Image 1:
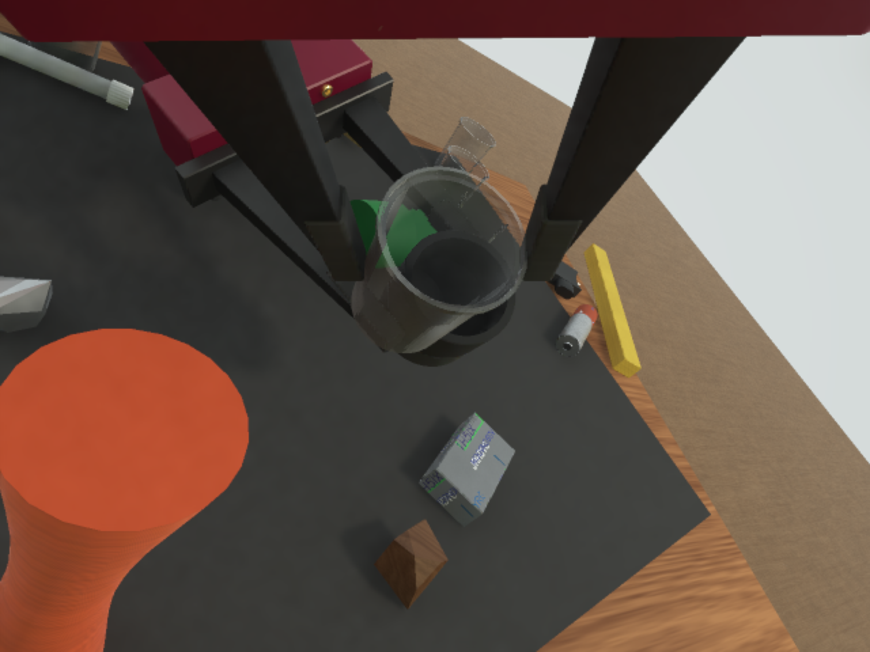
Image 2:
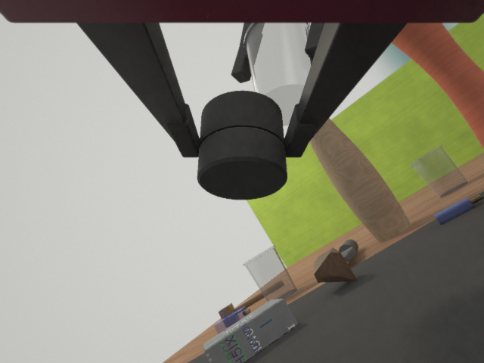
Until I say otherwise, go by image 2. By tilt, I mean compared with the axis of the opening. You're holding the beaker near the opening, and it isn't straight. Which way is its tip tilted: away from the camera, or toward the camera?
away
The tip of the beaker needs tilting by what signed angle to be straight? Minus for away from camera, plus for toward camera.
+2°
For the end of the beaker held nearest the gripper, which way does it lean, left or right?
left
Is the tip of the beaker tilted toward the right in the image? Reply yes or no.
yes
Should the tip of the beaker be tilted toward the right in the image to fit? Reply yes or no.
no
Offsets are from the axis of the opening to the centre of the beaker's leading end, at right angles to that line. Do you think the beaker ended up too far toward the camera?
Yes
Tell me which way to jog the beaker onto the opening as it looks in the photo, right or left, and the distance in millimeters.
Left, 23.7 millimeters
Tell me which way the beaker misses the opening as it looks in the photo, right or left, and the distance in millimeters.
Right, 23.7 millimeters
